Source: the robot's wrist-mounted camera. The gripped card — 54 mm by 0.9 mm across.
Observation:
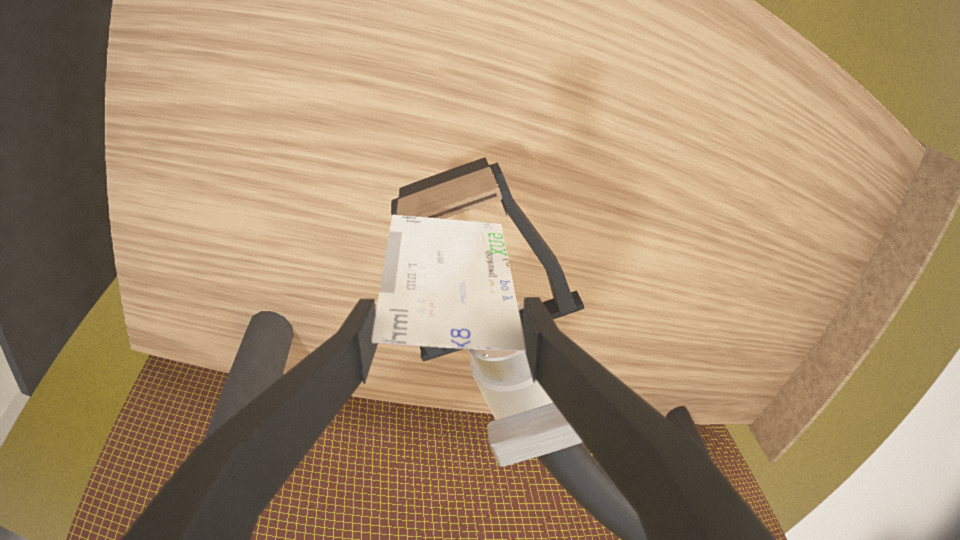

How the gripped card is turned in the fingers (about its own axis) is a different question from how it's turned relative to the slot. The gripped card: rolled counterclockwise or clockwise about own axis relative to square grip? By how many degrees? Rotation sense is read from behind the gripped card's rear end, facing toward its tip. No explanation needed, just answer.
7° clockwise
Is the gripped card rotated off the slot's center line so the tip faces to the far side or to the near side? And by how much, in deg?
5° to the near side
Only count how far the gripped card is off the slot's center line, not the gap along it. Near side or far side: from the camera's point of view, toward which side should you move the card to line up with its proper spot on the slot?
Far side
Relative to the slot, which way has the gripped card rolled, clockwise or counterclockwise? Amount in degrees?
26° clockwise
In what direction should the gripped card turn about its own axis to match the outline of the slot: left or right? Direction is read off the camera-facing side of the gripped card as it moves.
Left
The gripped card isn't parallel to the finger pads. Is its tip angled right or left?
Left
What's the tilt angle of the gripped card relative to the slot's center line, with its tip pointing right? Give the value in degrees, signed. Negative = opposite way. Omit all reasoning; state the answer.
3
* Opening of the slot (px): [448, 211]
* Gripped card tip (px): [447, 219]
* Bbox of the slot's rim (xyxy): [401, 193, 496, 229]
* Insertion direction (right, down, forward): [-0.12, -0.52, 0.84]
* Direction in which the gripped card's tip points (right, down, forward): [-0.07, -0.60, 0.80]
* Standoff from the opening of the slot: 25 mm
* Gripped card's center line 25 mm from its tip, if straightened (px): [450, 243]
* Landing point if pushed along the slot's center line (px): [444, 200]
